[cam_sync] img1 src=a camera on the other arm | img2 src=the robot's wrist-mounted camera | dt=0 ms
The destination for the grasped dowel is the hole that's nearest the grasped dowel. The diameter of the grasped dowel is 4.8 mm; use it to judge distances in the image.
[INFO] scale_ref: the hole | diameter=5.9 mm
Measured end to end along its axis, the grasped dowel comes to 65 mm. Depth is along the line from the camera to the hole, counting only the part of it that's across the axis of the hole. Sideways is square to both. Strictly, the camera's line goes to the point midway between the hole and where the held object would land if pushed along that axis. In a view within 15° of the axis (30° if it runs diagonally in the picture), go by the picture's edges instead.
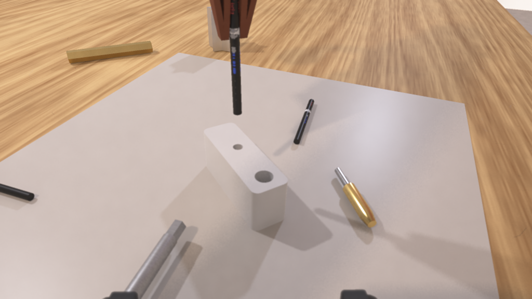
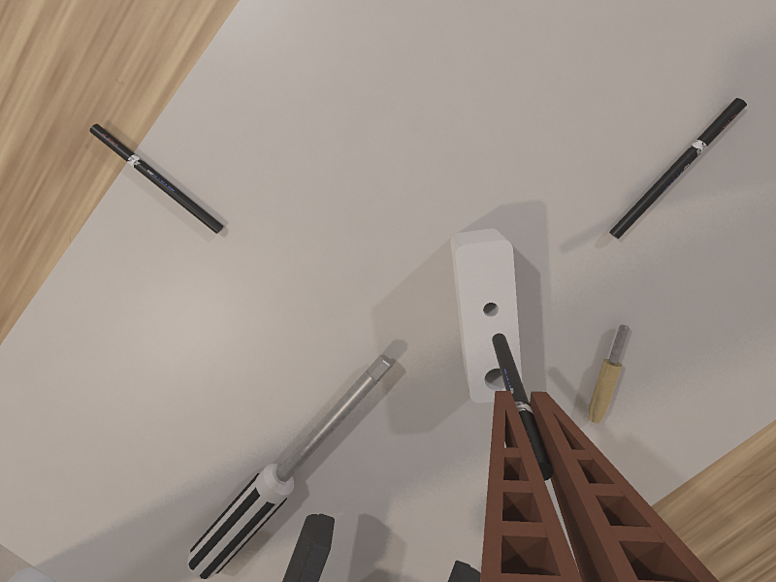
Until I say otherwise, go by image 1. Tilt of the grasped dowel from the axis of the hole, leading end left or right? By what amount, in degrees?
1 degree right
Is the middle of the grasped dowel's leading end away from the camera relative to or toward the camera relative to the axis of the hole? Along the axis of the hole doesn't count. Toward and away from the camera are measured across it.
toward
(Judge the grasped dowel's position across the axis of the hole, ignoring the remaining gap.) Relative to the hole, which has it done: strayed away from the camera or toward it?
toward
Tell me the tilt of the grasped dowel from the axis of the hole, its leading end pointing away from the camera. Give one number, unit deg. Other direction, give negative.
2
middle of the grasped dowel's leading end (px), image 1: [237, 112]
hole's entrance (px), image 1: [237, 146]
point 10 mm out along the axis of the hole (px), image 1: [237, 132]
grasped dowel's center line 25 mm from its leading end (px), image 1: [235, 69]
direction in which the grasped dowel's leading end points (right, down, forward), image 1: [-0.02, 0.79, 0.62]
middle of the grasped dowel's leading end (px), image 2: [499, 339]
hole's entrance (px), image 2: [490, 309]
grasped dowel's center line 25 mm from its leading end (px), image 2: [510, 375]
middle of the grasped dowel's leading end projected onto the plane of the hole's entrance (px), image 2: [488, 315]
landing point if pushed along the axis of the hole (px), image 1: [238, 149]
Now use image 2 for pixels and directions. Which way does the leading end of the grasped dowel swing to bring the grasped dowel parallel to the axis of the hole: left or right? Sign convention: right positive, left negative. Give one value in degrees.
-2
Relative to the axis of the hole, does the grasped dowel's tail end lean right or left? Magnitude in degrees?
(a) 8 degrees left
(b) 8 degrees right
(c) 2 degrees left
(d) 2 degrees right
c
